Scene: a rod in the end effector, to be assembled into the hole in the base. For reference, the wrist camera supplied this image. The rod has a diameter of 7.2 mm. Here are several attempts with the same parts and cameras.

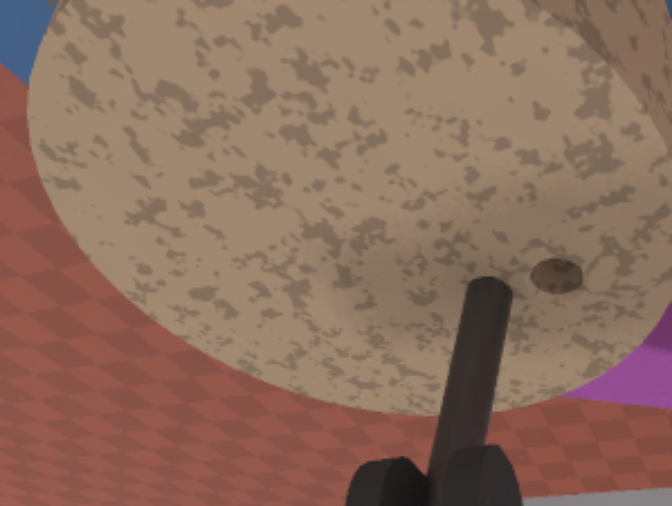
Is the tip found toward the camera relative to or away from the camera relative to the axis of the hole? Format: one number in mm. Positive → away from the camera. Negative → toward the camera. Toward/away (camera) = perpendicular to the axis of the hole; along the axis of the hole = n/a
2.6
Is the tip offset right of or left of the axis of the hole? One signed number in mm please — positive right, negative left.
-9.8
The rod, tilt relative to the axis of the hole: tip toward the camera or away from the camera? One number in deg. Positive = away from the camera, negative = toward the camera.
0
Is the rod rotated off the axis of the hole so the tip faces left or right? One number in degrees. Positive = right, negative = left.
5

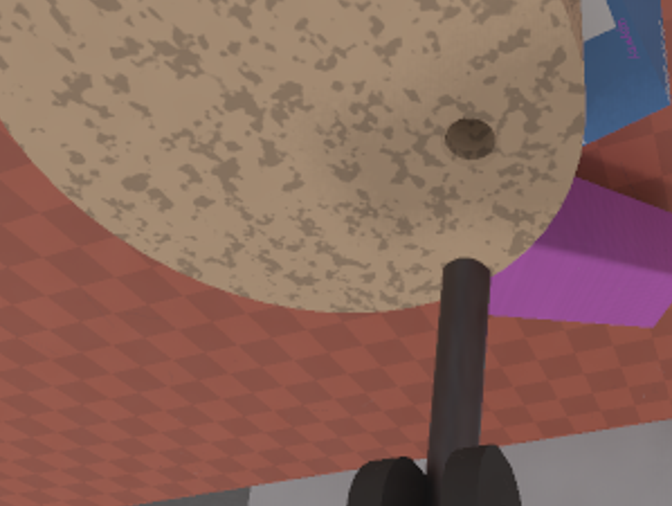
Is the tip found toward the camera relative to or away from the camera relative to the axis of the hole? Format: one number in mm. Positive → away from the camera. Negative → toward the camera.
0.4
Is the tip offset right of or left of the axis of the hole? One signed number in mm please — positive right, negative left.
0.1
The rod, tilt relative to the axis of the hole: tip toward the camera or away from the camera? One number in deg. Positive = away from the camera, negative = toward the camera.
-9
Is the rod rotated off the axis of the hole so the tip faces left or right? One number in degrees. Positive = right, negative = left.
2

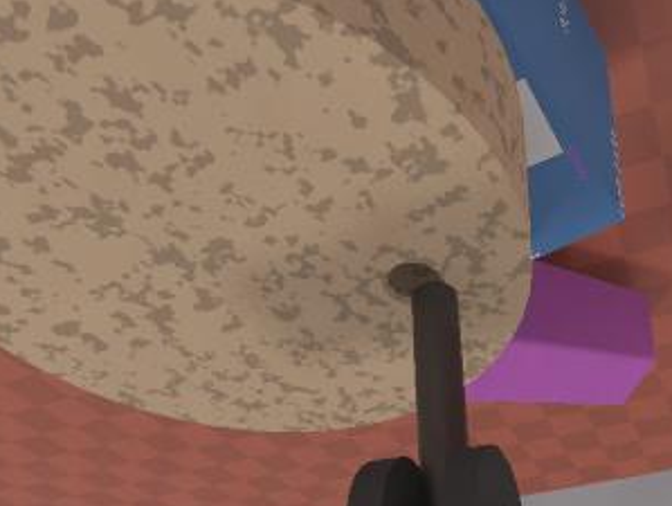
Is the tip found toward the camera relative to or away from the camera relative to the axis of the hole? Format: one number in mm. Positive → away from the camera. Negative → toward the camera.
1.4
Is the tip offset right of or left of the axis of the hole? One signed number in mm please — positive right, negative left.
3.1
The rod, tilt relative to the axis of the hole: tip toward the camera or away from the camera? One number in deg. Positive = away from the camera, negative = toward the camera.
1
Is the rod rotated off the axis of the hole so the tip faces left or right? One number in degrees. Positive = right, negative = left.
-3

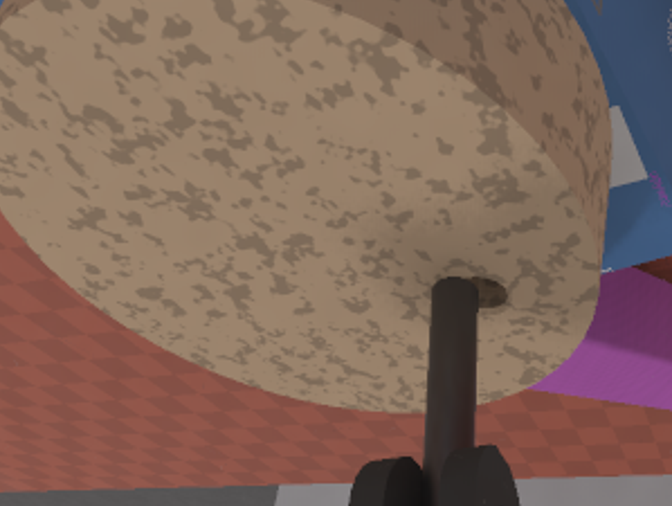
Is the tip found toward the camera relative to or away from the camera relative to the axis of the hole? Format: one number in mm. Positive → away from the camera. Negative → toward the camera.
-1.5
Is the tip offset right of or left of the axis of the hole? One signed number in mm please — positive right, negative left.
-4.2
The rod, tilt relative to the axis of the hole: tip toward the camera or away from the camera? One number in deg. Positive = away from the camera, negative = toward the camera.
4
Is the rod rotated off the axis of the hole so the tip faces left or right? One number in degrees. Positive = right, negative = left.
-6

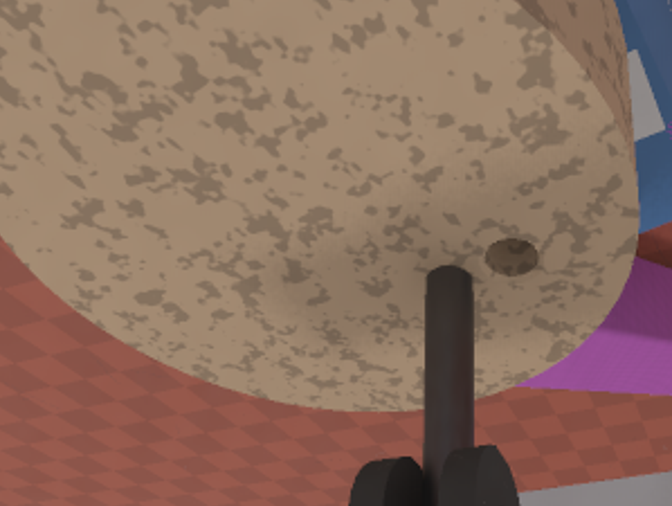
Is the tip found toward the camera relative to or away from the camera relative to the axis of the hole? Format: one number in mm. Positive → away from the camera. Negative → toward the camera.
3.1
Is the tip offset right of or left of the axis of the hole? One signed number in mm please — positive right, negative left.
-9.2
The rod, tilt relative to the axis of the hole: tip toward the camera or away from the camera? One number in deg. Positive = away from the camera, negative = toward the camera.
-5
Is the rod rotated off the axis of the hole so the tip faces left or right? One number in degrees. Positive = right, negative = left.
-2

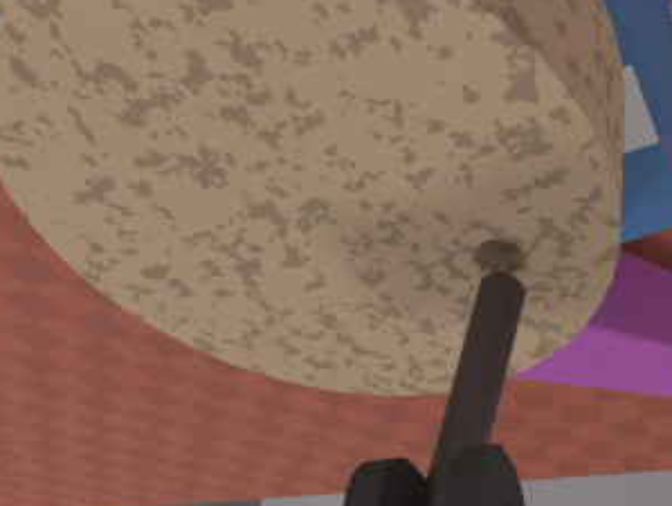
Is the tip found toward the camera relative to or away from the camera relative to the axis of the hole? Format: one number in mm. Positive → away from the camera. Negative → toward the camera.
-0.8
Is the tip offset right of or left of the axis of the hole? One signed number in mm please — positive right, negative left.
1.1
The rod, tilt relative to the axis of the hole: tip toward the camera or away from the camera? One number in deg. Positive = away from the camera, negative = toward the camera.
-2
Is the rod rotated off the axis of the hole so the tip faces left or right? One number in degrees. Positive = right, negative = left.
8

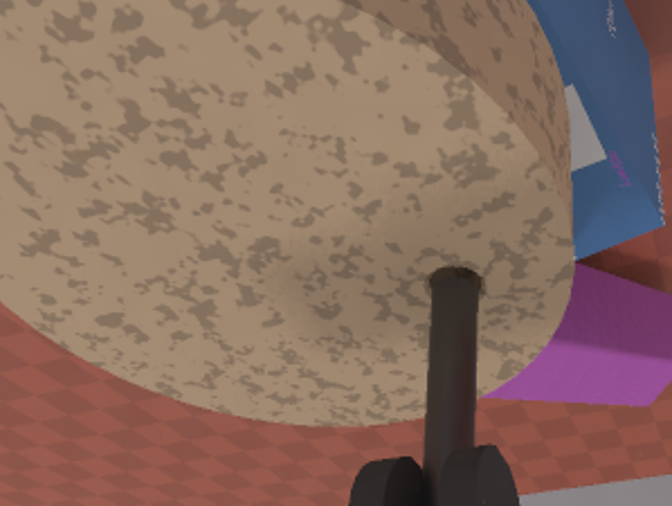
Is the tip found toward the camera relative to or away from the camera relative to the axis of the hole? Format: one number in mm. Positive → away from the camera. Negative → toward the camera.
0.0
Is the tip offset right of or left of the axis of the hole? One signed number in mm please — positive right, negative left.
0.0
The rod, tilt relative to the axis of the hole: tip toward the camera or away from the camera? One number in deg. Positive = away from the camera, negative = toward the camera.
0
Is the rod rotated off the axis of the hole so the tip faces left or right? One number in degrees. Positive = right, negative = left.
0

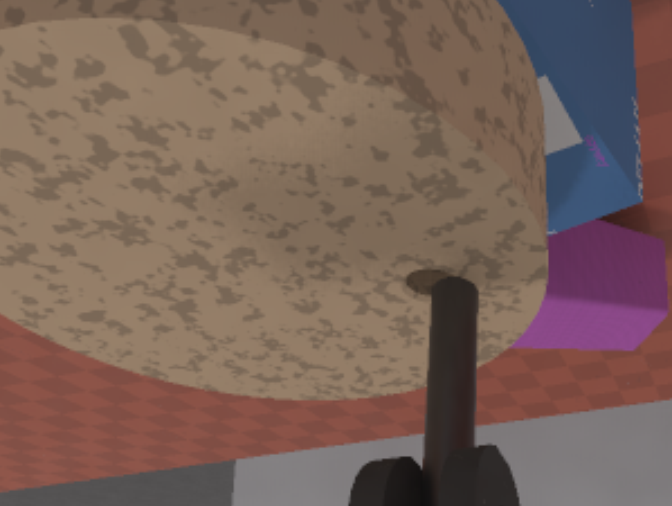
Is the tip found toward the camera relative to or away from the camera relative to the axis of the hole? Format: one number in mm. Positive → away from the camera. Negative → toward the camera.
-1.7
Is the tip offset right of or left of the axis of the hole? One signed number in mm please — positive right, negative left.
3.6
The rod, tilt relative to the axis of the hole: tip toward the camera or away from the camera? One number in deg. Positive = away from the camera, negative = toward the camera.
8
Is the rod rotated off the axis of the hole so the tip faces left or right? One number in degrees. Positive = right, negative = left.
1
